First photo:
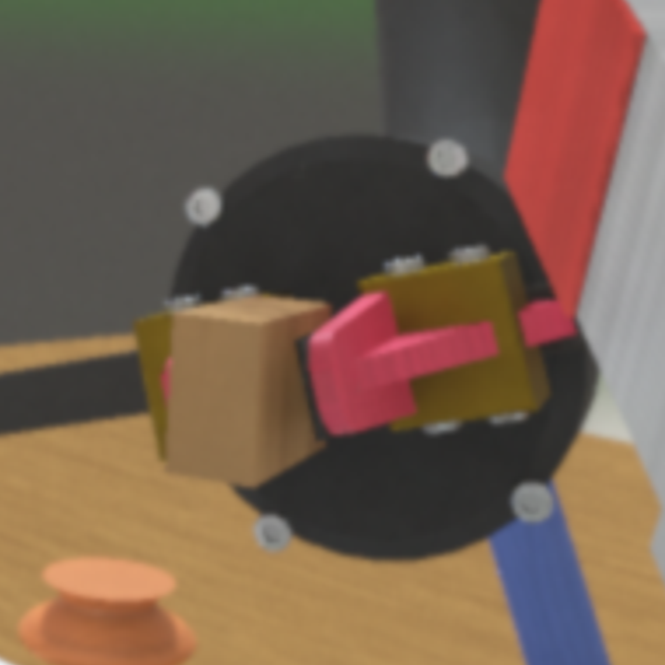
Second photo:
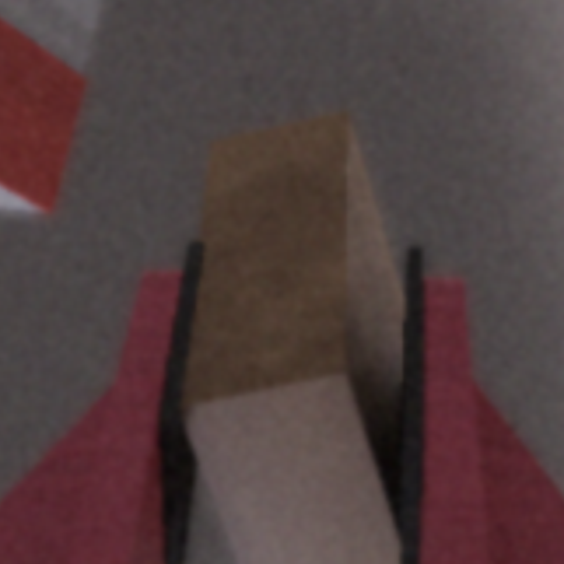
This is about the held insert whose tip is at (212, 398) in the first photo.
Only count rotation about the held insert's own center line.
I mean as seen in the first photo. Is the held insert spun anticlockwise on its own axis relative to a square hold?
no
